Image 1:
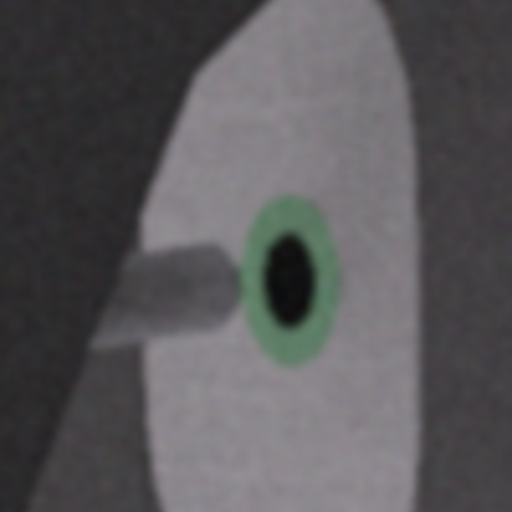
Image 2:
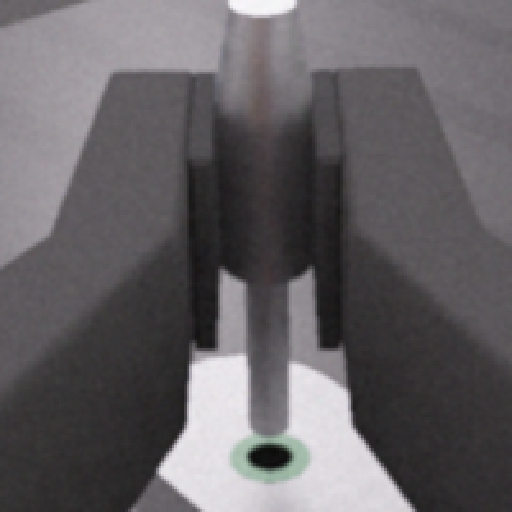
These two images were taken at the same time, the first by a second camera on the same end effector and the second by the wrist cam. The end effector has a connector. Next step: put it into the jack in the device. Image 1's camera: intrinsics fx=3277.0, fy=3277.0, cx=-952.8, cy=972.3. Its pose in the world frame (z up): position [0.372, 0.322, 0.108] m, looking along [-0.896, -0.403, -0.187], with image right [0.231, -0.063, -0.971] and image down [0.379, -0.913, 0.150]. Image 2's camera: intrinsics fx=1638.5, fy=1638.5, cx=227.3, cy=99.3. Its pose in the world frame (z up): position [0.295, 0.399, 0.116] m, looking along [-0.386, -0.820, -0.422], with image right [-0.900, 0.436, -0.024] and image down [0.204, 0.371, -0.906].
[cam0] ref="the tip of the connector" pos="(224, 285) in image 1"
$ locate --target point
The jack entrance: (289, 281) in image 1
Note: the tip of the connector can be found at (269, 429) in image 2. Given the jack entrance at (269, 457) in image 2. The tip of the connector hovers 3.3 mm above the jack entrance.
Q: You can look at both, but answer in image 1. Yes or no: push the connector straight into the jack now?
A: Yes. It's lined up and straight, so push it straight in.
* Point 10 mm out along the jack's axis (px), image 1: (89, 305)
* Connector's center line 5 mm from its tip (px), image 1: (124, 298)
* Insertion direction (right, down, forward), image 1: [0.97, -0.15, 0.19]
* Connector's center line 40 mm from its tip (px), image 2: (262, 30)
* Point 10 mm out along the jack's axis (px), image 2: (268, 367)
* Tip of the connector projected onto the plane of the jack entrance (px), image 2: (269, 458)
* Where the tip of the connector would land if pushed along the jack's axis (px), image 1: (291, 277)
